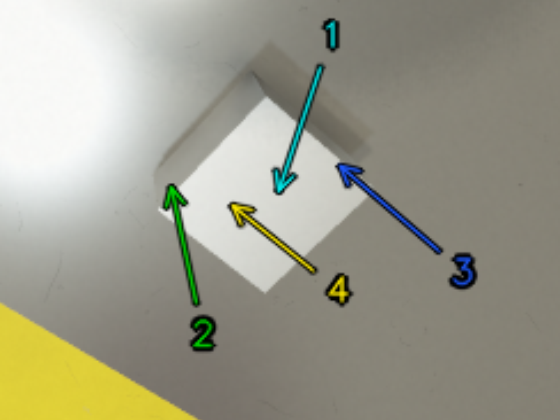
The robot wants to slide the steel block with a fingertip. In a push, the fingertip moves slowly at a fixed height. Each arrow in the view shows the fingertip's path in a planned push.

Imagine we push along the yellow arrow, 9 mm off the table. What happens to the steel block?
It slides, and turns clockwise by about 40° (seen from above).

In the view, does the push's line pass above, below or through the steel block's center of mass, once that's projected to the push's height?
Below it

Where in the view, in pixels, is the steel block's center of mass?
(257, 181)

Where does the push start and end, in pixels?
From (313, 270) to (232, 205)
